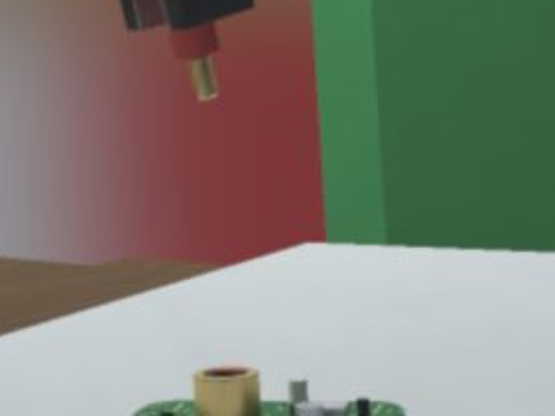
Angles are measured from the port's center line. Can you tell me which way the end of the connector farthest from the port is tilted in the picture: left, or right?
Left

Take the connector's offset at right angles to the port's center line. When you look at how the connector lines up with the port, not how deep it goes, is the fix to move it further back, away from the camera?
Yes

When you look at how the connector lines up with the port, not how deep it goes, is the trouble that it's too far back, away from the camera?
No
